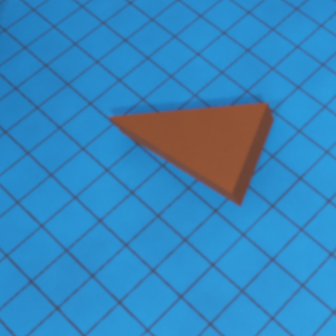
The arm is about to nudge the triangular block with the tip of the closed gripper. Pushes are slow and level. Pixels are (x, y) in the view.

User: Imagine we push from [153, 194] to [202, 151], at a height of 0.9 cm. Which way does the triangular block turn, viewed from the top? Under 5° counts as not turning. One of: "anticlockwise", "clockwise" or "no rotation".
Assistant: no rotation
